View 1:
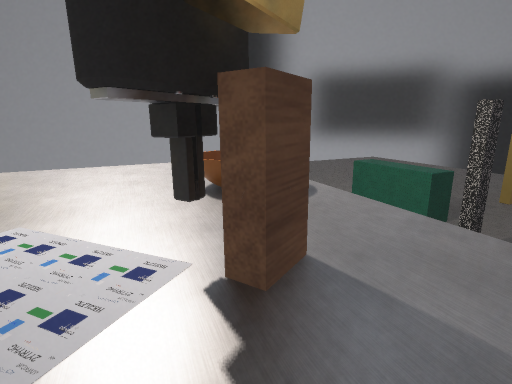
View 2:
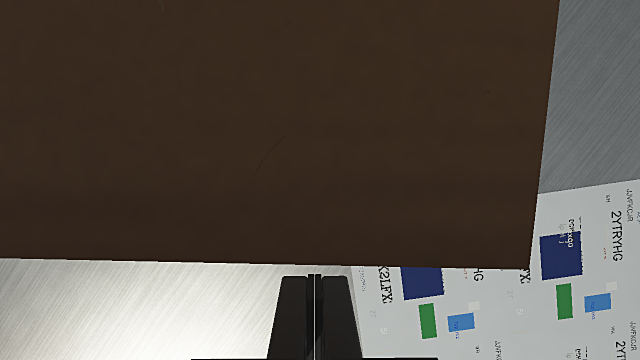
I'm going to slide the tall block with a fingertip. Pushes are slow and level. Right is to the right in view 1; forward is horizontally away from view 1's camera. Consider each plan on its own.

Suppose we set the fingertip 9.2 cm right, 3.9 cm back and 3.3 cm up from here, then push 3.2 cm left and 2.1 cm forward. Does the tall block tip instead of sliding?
Yes

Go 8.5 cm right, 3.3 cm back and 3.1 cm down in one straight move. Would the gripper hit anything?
Yes.

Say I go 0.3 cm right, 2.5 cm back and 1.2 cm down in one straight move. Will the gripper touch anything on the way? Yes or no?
No

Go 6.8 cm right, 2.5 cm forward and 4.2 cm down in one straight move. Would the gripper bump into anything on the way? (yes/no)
yes

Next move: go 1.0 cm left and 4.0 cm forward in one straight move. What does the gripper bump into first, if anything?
Nothing

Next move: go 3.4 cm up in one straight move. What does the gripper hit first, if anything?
Nothing
